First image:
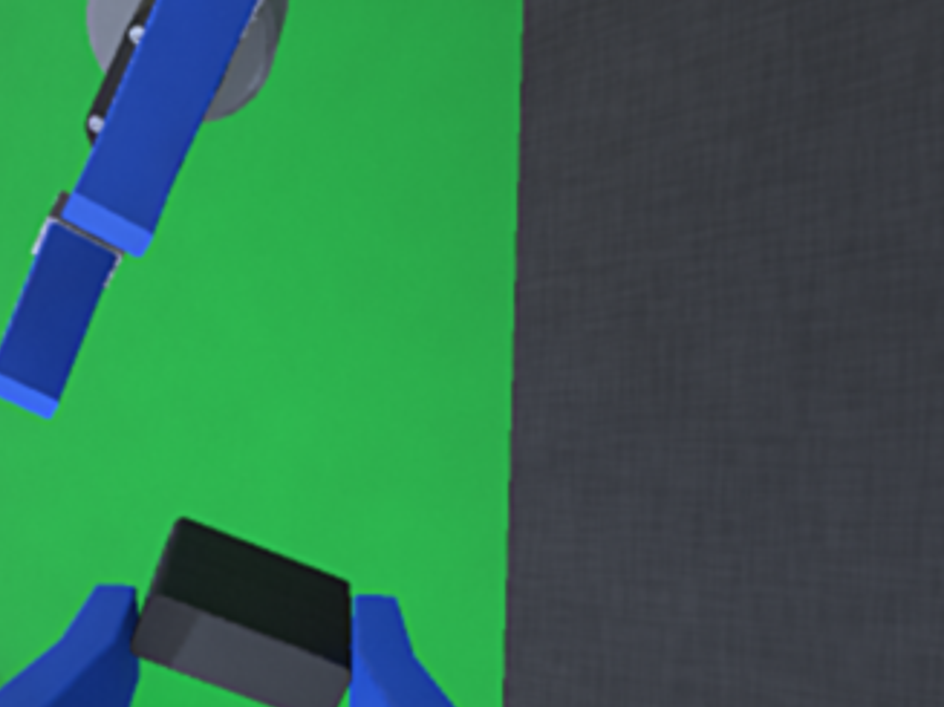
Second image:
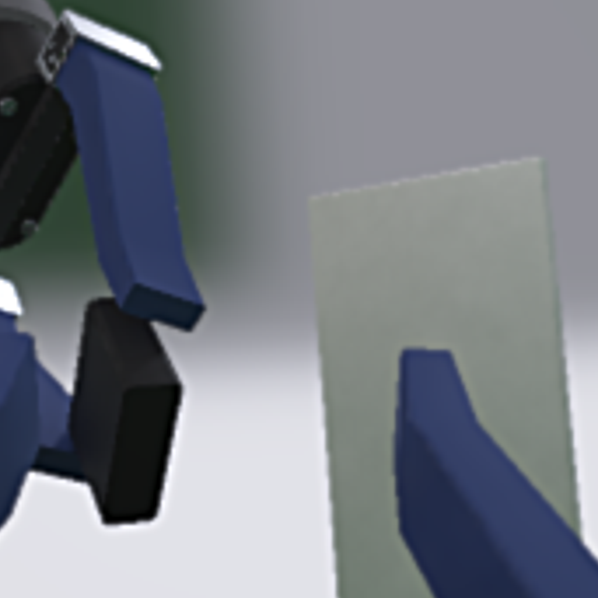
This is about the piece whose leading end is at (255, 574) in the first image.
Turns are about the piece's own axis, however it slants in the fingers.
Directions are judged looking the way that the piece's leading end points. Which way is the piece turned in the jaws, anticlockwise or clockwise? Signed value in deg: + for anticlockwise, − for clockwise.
-21
